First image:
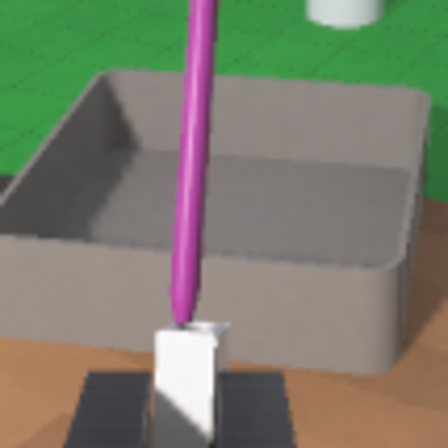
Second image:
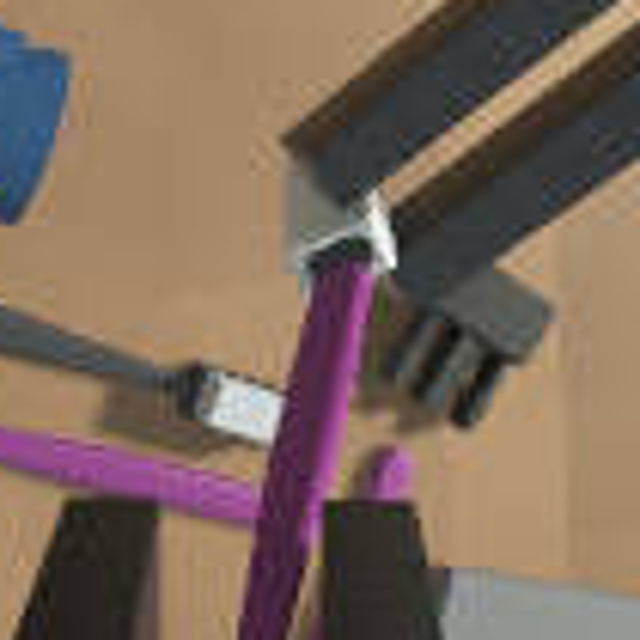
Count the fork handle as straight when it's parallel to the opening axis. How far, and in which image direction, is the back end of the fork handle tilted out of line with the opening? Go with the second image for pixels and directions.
7° to the left
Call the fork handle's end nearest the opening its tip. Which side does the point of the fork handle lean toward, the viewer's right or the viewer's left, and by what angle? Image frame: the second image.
The viewer's right, 7°
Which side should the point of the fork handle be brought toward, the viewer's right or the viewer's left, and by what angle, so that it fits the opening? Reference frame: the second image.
The viewer's left, 7°
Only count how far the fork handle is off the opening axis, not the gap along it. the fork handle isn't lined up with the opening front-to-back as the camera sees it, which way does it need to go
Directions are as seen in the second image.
forward, toward the camera
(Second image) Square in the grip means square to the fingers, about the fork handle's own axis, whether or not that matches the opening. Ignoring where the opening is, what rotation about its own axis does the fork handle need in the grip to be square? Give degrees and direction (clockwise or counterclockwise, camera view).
31° clockwise
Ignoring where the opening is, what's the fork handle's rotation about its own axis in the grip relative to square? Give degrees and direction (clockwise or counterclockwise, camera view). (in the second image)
31° counterclockwise
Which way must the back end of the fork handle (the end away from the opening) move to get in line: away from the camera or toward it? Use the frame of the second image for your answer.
Toward it
